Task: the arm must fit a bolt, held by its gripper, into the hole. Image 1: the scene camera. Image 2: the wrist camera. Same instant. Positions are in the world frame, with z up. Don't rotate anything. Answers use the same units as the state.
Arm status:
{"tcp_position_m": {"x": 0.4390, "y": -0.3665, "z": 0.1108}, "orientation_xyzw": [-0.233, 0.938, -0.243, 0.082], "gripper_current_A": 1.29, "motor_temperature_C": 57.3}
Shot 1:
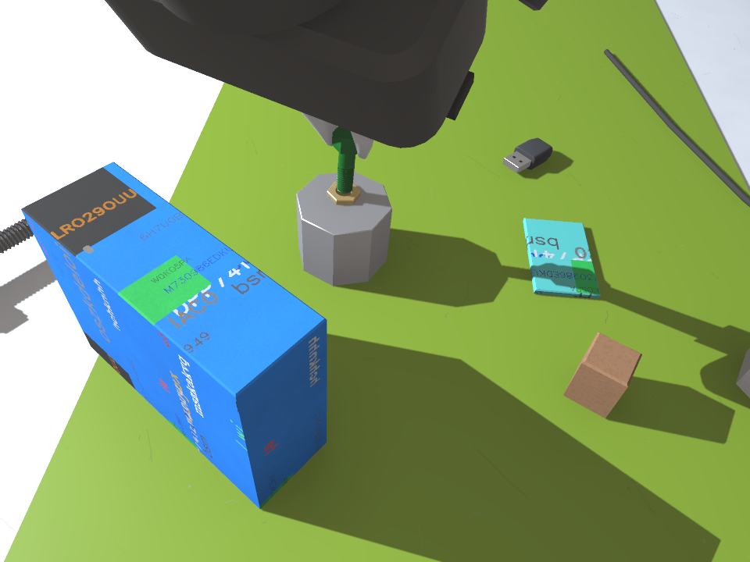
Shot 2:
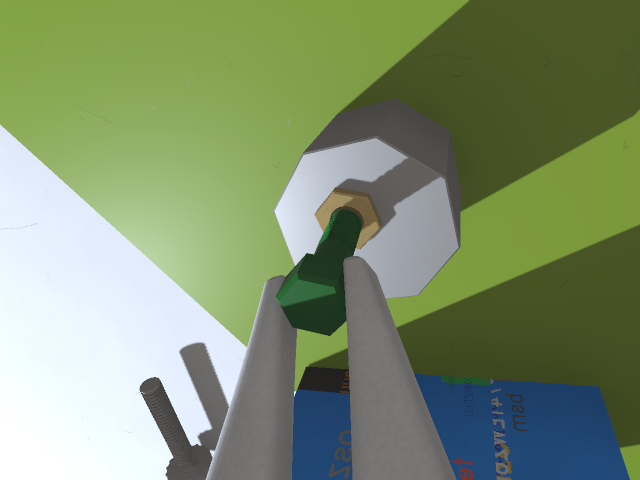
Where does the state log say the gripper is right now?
{"x": 0.4390, "y": -0.3665, "z": 0.1108}
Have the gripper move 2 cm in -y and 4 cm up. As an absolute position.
{"x": 0.4390, "y": -0.3865, "z": 0.1508}
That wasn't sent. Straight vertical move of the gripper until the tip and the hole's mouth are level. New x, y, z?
{"x": 0.4390, "y": -0.3665, "z": 0.1096}
